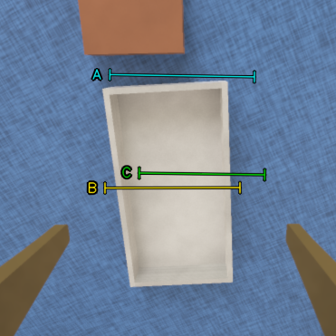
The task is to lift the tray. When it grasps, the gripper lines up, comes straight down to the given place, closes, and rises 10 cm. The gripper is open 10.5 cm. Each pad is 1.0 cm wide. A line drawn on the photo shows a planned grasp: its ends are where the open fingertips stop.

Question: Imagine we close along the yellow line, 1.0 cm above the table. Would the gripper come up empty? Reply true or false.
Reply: false
